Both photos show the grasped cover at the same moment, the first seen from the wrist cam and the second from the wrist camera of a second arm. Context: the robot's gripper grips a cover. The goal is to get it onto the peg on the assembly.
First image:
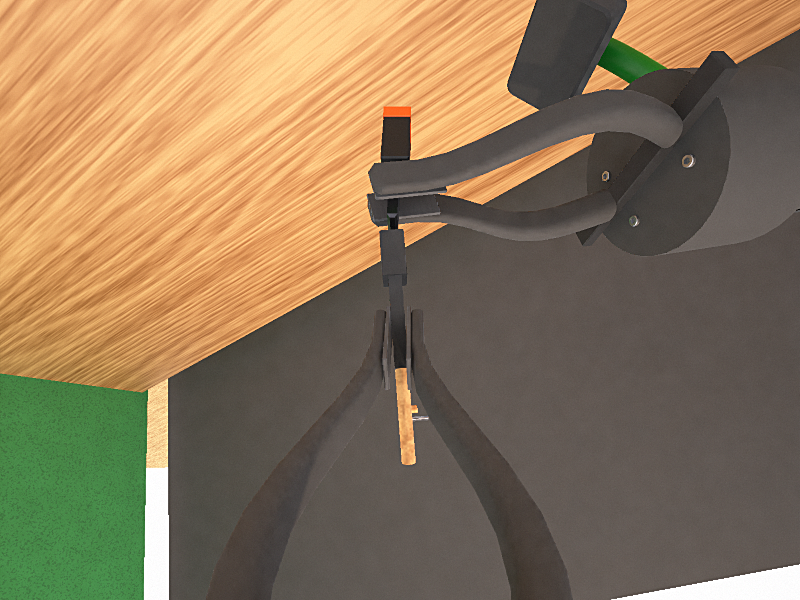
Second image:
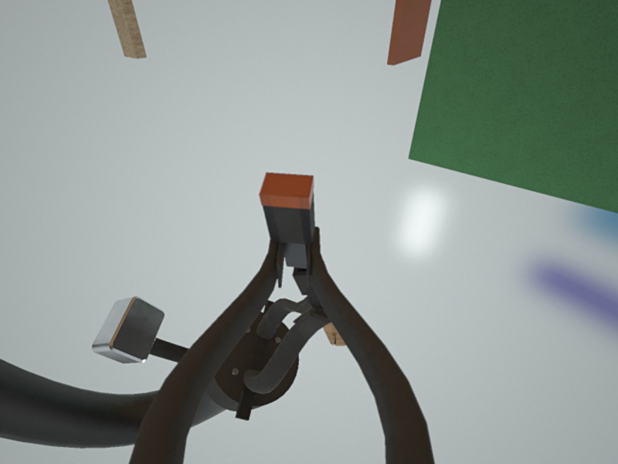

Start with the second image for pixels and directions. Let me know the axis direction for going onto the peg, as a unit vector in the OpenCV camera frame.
[-0.04, -0.59, -0.81]

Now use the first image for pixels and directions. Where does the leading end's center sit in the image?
(391, 237)

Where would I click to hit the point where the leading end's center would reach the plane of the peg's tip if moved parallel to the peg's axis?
(391, 232)

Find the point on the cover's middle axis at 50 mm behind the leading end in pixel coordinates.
(402, 375)

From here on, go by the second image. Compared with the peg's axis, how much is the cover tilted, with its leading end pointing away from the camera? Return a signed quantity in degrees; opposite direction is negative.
9

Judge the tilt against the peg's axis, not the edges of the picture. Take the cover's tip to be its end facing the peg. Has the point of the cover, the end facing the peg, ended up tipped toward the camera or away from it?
Away from it

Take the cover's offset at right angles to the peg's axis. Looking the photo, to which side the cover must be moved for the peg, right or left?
Left

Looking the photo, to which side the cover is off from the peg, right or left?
Right

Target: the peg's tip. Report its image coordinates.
(297, 265)

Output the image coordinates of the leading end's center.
(307, 267)

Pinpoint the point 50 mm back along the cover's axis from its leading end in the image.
(330, 320)

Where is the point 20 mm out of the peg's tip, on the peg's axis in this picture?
(300, 285)

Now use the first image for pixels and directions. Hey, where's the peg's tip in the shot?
(392, 224)

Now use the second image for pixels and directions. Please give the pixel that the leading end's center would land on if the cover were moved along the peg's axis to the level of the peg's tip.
(307, 265)

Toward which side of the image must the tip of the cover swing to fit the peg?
Right

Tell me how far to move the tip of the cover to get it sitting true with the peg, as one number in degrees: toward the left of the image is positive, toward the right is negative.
-12°

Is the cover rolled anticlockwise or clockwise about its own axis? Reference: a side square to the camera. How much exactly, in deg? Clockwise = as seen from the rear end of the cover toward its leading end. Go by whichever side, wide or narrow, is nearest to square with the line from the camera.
anticlockwise, 26°

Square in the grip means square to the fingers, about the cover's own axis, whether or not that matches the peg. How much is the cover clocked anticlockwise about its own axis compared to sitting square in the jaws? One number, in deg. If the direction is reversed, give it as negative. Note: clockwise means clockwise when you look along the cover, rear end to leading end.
-3
